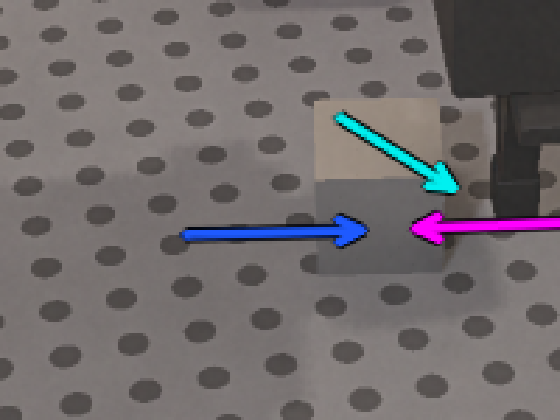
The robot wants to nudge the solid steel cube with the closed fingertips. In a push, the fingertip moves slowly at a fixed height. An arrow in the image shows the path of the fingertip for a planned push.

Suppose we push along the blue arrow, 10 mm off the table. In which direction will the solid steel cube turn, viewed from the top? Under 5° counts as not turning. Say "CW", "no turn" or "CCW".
CCW
